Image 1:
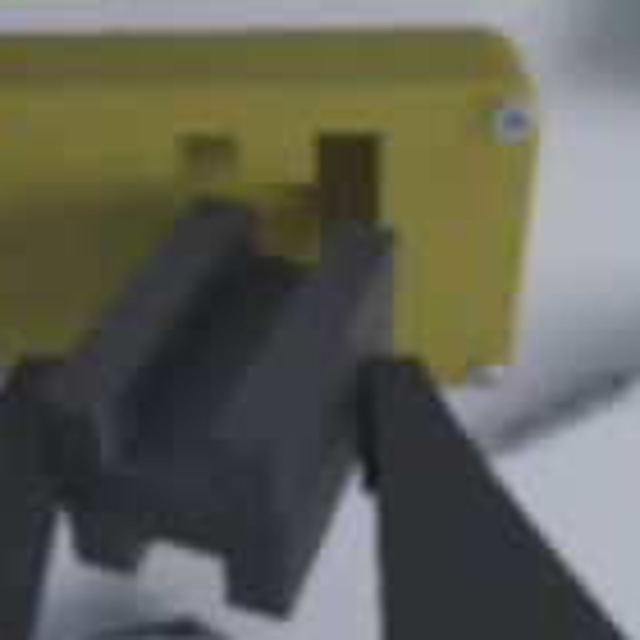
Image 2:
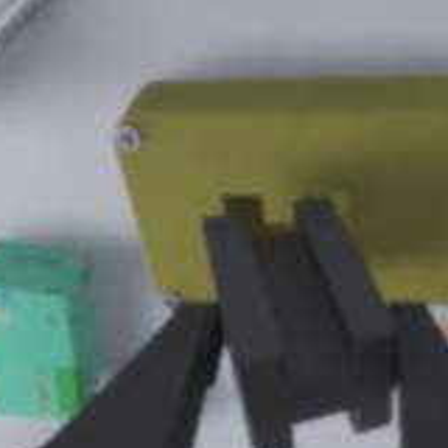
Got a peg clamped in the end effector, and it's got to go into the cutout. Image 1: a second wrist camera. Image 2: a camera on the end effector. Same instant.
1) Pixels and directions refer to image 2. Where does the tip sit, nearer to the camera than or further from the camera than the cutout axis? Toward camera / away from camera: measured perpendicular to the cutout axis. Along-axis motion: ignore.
Nearer
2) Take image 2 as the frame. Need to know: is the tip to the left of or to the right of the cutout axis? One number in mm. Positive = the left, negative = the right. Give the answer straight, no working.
+4.8
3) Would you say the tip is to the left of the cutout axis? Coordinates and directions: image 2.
Yes
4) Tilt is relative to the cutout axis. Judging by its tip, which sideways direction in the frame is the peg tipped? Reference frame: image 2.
Left
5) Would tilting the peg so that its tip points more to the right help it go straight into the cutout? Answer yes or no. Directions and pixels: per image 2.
yes
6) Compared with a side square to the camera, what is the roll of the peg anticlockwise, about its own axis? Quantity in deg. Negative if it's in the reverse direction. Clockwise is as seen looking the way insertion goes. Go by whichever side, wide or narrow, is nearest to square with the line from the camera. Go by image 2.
-10
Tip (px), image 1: x=300, y=290
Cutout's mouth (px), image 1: x=279, y=221
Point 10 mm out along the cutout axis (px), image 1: x=278, y=256
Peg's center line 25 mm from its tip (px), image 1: x=244, y=384
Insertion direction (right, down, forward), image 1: [0.00, -0.62, 0.78]
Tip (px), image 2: x=270, y=254
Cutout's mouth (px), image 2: x=289, y=245
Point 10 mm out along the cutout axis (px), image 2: x=286, y=266
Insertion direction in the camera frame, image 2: [0.00, -0.62, 0.78]
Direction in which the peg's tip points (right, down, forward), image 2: [-0.32, -0.61, 0.72]
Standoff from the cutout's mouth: 11.8 mm
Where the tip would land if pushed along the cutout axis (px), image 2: x=275, y=228
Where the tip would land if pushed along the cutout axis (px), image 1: x=301, y=249
